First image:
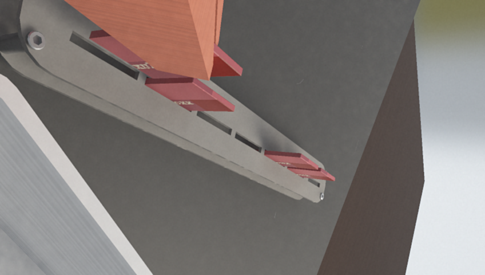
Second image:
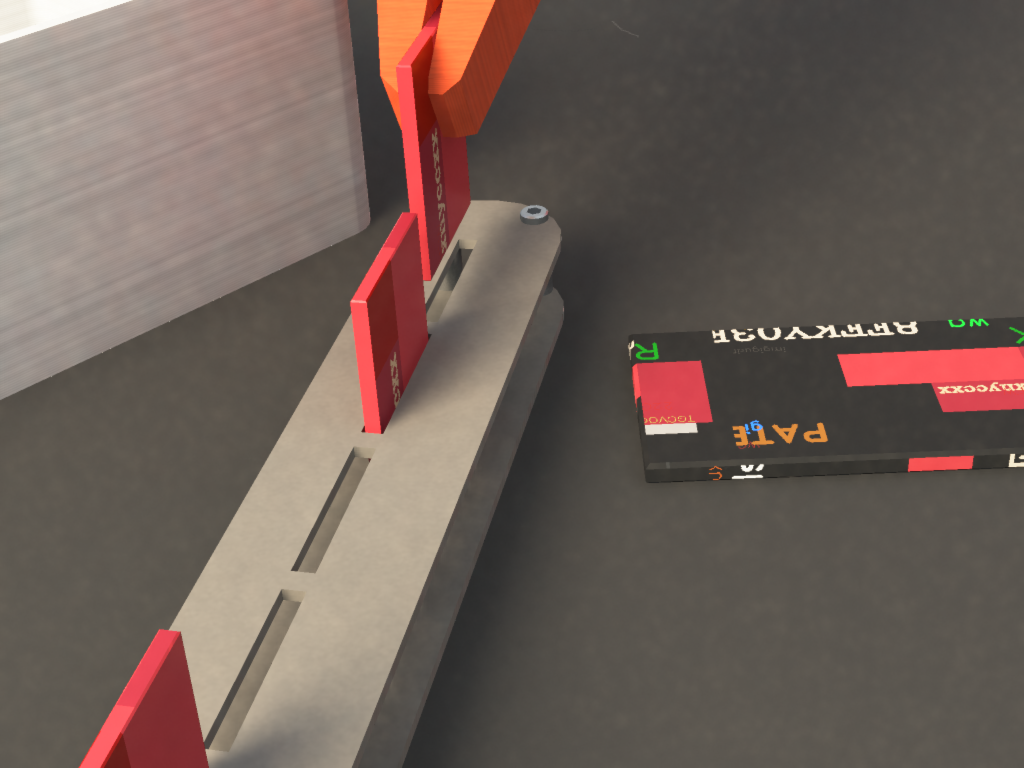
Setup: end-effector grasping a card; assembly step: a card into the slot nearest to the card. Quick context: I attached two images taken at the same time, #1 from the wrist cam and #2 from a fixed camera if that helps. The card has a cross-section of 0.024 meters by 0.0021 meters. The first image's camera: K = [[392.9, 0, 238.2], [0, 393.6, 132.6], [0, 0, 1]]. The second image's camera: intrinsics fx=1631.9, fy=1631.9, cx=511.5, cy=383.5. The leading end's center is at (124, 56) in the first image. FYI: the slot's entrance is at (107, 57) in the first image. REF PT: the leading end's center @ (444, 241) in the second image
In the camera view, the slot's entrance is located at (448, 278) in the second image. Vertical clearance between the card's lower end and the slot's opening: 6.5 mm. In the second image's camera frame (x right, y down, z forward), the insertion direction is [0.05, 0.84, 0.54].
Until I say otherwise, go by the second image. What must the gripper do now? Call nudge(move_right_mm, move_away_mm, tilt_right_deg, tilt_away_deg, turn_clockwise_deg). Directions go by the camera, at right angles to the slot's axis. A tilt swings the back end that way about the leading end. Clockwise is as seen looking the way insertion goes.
nudge(0.1, 0.4, 0, 0, 0)
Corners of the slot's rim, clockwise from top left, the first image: (72, 30), (139, 71), (137, 80), (69, 40)
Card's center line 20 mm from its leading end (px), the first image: (178, 52)
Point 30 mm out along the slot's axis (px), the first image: (188, 50)
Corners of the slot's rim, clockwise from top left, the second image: (458, 239), (477, 240), (437, 322), (417, 320)
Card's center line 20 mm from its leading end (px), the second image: (433, 114)
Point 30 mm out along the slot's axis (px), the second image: (433, 89)
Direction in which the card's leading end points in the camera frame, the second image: [0.05, 0.84, 0.54]
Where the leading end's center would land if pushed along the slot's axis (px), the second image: (448, 280)
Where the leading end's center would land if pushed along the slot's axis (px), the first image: (108, 58)
